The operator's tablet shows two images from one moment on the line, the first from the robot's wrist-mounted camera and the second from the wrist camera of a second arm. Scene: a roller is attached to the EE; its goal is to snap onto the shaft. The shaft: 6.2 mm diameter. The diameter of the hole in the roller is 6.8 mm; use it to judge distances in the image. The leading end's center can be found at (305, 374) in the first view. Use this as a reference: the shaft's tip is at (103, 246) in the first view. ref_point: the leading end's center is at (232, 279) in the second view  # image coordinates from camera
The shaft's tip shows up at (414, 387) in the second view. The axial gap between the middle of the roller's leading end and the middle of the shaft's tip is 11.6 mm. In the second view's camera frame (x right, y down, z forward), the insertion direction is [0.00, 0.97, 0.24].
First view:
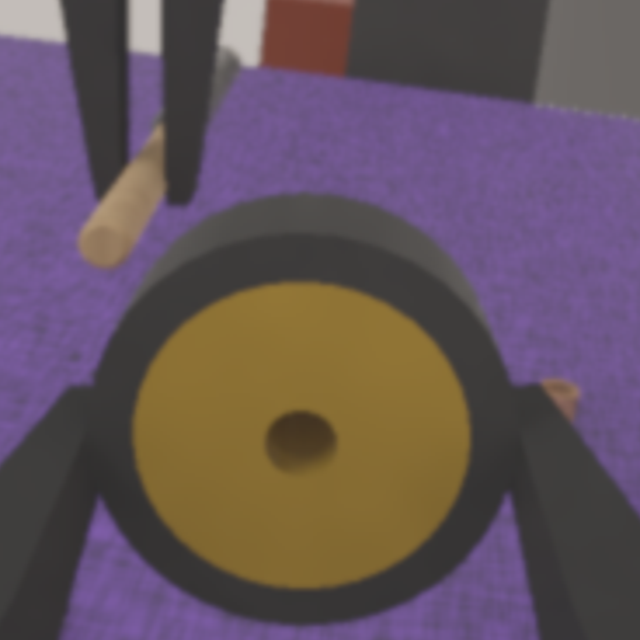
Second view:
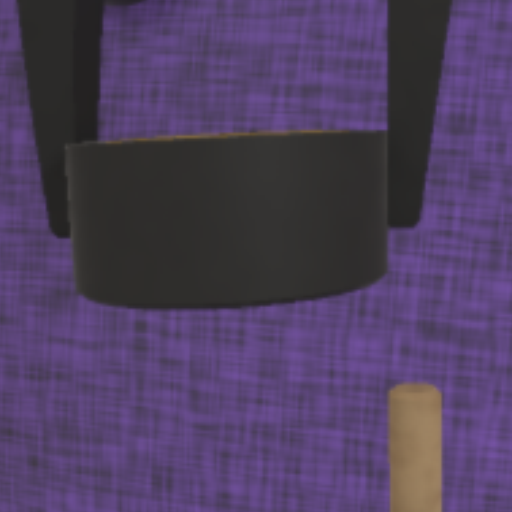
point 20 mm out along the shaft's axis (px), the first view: (66, 304)
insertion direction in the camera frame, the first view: [0.01, -0.21, 0.98]
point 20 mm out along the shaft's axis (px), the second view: (413, 215)
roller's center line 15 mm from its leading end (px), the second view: (227, 161)
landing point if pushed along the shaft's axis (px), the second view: (236, 368)
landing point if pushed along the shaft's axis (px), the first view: (308, 335)
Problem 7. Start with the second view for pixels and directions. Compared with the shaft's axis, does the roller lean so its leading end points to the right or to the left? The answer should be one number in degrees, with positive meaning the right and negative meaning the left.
0
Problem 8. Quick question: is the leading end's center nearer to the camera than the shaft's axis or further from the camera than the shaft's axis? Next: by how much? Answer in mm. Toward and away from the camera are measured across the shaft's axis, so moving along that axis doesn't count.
further, 13.6 mm
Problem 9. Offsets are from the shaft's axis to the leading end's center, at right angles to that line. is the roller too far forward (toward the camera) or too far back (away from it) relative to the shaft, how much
too far back, 13.6 mm
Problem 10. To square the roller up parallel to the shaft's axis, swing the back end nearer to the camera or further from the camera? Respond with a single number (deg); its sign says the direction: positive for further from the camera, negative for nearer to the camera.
3
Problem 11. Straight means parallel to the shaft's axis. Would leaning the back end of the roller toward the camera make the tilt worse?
Yes
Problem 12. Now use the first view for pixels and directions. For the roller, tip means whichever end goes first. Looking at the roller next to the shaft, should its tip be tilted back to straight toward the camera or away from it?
Its tip should be tilted back toward the camera.
